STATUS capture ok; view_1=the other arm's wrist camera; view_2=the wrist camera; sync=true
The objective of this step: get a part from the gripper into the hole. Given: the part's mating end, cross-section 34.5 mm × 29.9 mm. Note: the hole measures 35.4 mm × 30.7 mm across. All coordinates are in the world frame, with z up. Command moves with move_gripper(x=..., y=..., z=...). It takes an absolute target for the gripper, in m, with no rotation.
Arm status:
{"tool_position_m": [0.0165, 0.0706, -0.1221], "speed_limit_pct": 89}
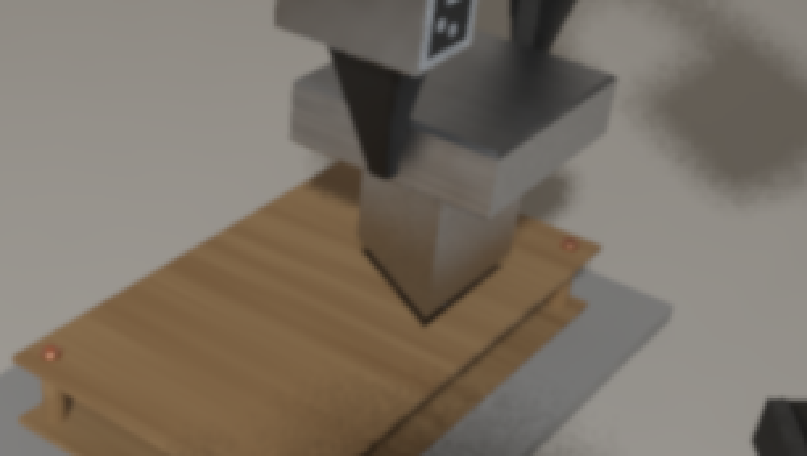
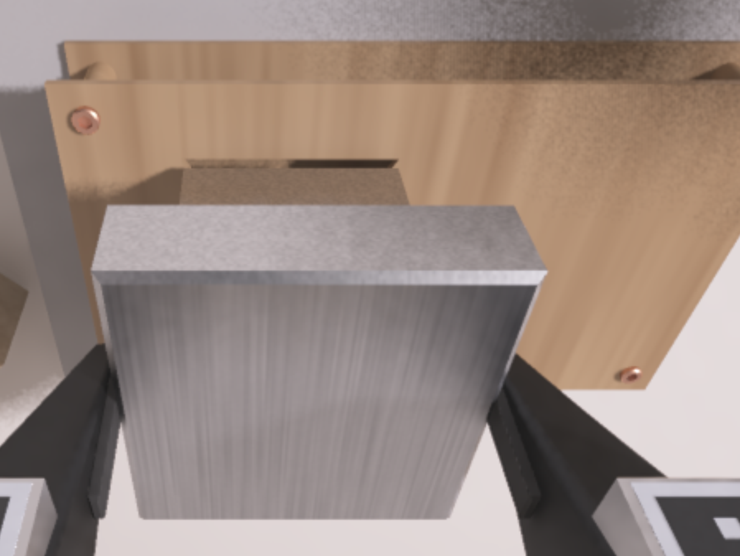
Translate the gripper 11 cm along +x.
move_gripper(x=0.1265, y=0.0706, z=-0.1221)
